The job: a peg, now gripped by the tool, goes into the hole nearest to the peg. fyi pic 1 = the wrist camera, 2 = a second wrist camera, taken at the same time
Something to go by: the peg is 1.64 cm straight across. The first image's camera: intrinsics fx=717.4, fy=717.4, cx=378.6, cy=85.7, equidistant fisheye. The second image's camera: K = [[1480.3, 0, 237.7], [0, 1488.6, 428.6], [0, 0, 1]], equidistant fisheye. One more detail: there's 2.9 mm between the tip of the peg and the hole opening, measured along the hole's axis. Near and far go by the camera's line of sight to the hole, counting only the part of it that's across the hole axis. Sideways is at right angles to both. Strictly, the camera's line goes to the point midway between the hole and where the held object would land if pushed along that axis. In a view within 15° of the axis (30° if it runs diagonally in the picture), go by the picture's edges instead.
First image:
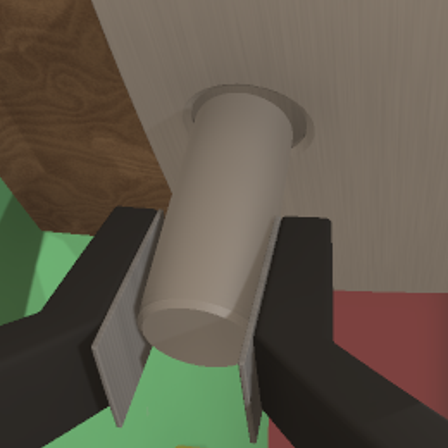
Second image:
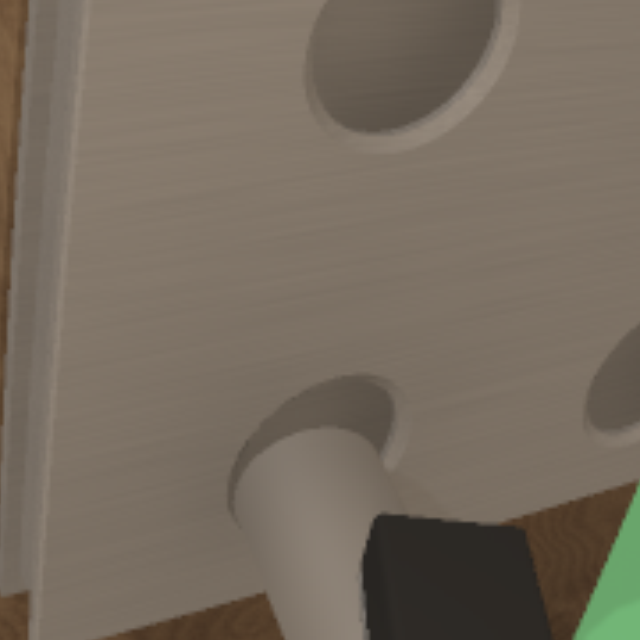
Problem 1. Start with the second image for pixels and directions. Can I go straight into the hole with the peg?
No. Tilt the peg's back end 9° right and 7° away from the camera, pivoting on its leading end. Shift the peg 2.8 mm right and 2.4 mm away from the camera. Then push it straight in.

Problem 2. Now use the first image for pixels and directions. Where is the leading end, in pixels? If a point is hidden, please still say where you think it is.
(244, 127)

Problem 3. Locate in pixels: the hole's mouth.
(247, 126)

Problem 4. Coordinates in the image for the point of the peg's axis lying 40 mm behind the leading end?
(198, 337)

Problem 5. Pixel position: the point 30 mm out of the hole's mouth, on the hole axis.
(222, 288)

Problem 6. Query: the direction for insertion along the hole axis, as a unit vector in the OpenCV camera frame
[0.03, -0.78, 0.63]

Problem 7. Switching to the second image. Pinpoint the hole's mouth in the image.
(321, 459)

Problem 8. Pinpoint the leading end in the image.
(305, 482)

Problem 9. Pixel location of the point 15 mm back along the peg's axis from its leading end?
(351, 583)

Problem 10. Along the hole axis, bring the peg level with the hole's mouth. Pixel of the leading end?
(292, 464)

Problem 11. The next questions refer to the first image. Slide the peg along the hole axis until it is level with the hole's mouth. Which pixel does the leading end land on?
(246, 113)

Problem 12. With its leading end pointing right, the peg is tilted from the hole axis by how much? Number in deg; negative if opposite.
+2
